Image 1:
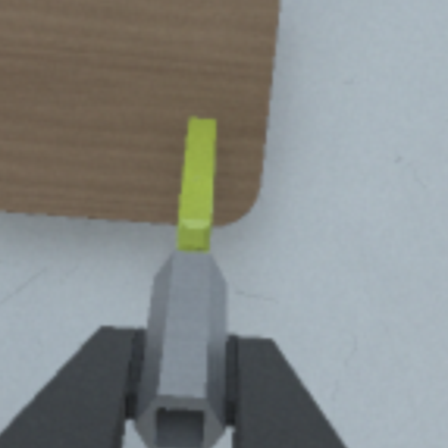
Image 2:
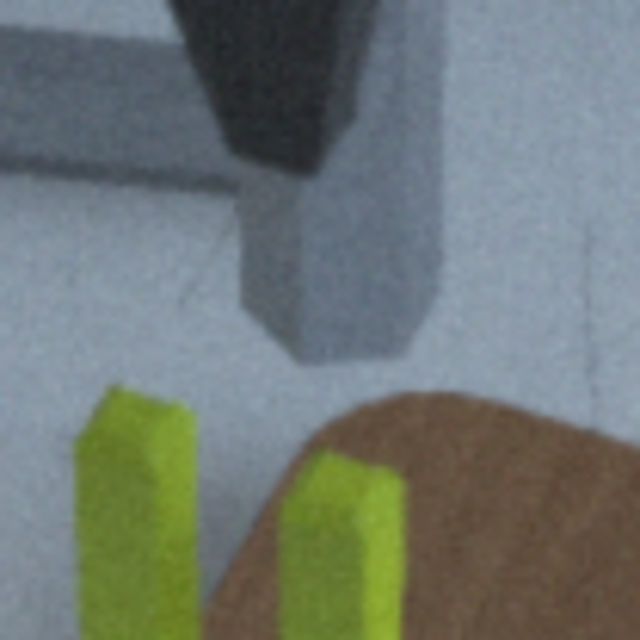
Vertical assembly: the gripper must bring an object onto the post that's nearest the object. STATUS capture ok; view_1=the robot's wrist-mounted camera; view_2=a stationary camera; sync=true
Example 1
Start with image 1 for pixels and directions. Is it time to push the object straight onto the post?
Yes. It's lined up and straight, so push it straight on.
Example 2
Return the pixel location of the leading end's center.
[190, 279]
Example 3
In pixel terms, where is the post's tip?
[193, 237]
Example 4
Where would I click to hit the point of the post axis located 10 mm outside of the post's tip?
[191, 262]
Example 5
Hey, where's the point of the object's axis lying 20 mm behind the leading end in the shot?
[185, 340]
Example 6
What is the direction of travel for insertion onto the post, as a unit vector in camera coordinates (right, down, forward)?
[0.02, -0.46, 0.89]
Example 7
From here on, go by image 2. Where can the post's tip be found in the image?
[340, 483]
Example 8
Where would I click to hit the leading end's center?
[341, 302]
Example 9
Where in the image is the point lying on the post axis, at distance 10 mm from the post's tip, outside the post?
[340, 373]
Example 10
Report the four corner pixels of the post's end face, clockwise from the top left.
[319, 444], [393, 467], [362, 522], [287, 498]
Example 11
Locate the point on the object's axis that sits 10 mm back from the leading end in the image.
[341, 187]
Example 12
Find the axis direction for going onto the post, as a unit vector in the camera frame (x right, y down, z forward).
[0.01, 0.78, 0.62]
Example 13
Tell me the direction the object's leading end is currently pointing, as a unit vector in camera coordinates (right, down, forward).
[0.01, 0.78, 0.62]
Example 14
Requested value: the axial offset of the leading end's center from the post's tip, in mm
16.3
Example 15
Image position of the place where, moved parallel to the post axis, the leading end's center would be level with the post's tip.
[340, 483]
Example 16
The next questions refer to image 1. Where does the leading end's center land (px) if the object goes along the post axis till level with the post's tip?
[193, 237]
